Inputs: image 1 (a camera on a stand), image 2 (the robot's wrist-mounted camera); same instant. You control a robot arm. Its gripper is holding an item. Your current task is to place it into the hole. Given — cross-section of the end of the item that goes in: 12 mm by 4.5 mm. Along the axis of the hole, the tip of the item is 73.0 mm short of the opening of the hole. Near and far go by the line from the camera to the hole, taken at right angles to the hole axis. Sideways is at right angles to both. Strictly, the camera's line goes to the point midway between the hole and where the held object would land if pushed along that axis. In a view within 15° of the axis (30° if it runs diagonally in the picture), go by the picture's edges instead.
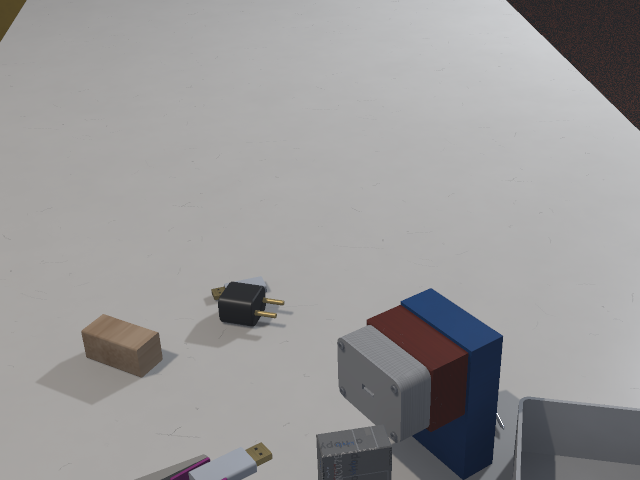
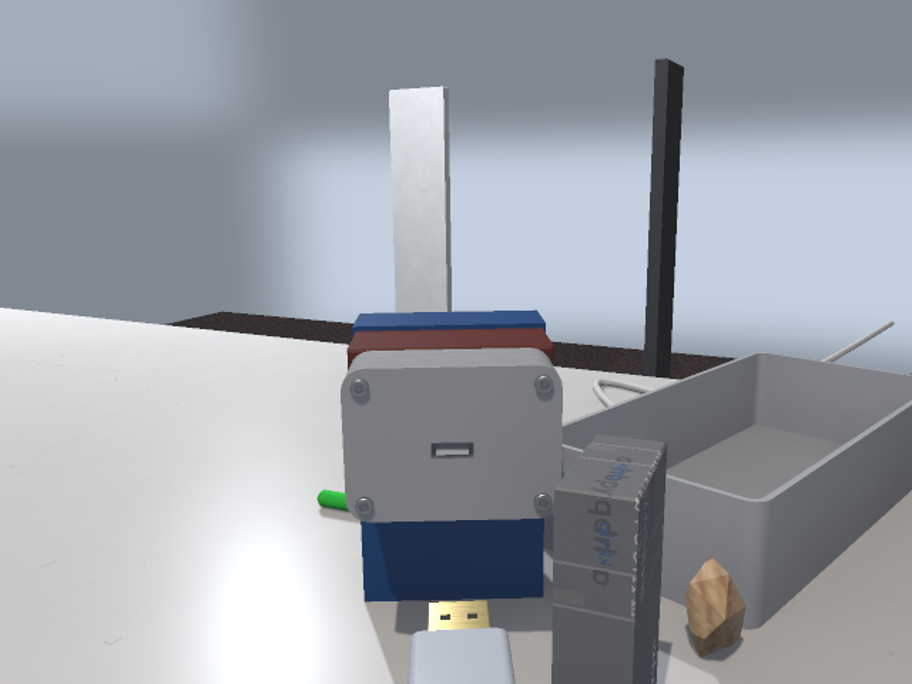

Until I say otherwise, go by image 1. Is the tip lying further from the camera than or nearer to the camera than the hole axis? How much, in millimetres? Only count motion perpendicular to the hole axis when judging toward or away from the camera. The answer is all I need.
5.3 mm further

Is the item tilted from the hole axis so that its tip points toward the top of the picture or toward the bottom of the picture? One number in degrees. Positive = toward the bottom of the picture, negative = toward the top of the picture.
0

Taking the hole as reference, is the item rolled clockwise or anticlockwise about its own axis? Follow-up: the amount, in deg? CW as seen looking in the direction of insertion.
1 degree anticlockwise
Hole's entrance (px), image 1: x=367, y=391
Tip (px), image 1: x=267, y=450
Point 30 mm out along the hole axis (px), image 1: x=327, y=410
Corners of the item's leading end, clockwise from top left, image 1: x=261, y=441, x=272, y=453, x=272, y=459, x=261, y=447
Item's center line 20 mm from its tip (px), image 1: x=237, y=465
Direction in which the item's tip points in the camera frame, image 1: [0.82, -0.31, 0.48]
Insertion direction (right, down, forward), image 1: [0.82, -0.31, 0.48]
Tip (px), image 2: x=458, y=611
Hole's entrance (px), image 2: x=452, y=450
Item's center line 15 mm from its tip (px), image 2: x=460, y=656
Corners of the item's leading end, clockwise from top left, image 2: x=428, y=602, x=487, y=599, x=488, y=619, x=429, y=622
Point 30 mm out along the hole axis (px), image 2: x=454, y=491
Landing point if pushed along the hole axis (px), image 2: x=452, y=474
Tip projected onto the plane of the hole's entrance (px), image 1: x=367, y=400
